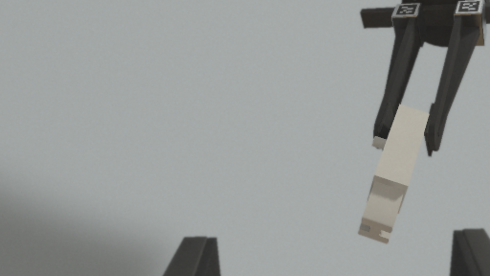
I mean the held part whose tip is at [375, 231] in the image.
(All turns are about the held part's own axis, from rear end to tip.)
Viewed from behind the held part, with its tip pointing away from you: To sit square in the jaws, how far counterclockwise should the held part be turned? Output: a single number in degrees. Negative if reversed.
-22
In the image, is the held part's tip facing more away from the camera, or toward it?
Toward
